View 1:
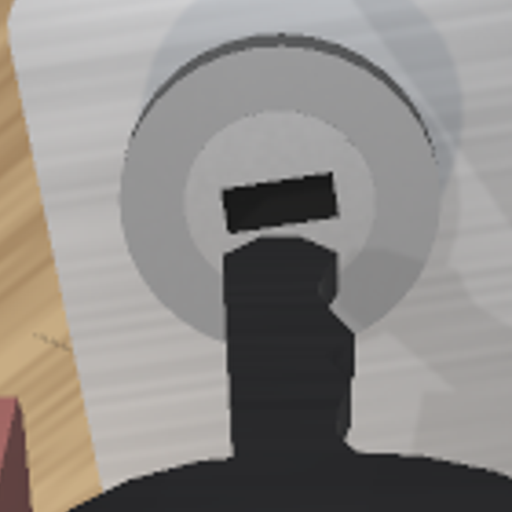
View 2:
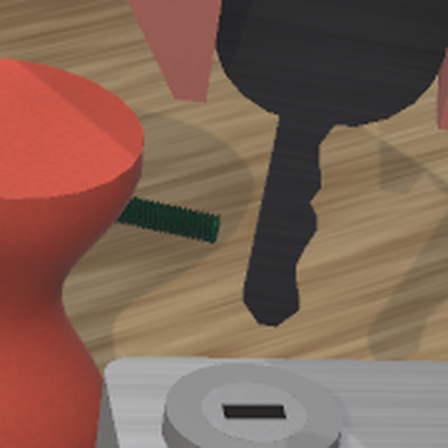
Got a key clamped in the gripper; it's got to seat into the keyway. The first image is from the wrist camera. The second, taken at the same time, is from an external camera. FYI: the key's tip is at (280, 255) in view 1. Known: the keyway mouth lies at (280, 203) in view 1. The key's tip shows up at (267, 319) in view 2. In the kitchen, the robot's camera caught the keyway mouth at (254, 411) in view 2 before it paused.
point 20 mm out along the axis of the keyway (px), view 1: (278, 305)

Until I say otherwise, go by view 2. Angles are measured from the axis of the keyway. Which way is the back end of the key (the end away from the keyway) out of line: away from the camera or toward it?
Toward it

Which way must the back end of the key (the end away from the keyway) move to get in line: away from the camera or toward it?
Away from the camera

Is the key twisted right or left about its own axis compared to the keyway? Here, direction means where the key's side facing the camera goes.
left

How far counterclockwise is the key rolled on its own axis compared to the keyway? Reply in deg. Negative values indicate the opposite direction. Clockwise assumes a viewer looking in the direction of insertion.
-9
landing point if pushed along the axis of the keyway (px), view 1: (281, 192)
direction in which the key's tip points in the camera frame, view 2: [-0.20, 0.82, 0.53]
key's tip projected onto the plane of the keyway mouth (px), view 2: (254, 408)
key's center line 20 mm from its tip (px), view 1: (297, 397)

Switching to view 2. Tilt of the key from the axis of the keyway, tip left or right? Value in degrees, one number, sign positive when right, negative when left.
-3

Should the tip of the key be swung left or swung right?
It should be swung right.
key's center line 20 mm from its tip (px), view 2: (297, 184)
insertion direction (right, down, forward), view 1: [0.00, -0.28, 0.96]
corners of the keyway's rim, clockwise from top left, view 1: (220, 189), (332, 171), (339, 217), (228, 234)

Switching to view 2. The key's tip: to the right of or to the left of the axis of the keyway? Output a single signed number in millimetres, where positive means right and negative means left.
0.0
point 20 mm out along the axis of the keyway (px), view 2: (273, 275)

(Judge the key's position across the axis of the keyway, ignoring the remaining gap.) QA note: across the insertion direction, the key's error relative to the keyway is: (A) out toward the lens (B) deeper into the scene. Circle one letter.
B

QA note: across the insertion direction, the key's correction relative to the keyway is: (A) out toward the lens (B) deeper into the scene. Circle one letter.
A

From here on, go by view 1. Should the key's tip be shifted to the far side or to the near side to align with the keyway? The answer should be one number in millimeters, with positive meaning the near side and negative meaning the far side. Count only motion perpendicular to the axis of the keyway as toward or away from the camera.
-0.8
